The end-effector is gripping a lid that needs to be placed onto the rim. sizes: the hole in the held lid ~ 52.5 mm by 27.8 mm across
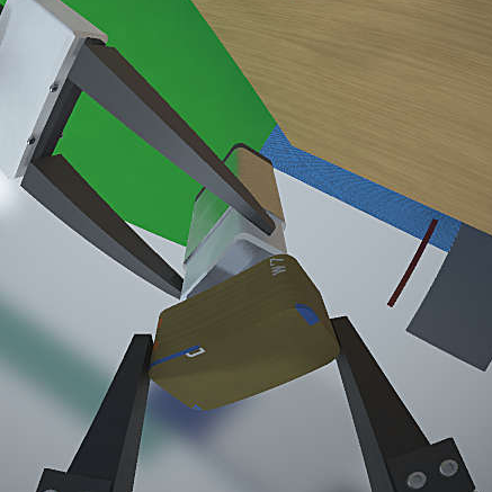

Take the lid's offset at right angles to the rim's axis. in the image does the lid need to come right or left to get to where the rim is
left

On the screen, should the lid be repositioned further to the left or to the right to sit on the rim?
It should be repositioned further to the left.

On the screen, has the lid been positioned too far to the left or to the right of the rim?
It has been positioned too far to the right.

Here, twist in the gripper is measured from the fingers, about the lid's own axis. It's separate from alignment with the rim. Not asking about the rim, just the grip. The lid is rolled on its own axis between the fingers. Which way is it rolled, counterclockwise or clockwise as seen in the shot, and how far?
Counterclockwise, 29°

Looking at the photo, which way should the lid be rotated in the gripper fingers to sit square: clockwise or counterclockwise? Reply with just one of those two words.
clockwise

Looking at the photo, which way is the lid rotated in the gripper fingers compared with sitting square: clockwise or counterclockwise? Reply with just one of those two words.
counterclockwise

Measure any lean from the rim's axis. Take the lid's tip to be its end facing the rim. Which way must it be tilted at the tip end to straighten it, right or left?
right

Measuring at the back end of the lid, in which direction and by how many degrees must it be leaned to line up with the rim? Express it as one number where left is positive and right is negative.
+3°

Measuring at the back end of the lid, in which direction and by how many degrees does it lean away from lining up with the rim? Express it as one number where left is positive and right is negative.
-3°

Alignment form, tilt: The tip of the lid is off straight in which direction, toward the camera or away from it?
The tip is off straight by 3° away from the camera.

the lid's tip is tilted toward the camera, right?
no

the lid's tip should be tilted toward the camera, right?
yes

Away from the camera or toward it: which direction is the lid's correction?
Away from the camera.

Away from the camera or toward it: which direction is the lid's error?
Toward the camera.

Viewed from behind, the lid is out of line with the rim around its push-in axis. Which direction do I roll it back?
Counterclockwise

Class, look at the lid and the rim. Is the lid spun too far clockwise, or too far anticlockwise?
clockwise

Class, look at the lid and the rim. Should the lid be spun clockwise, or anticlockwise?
anticlockwise
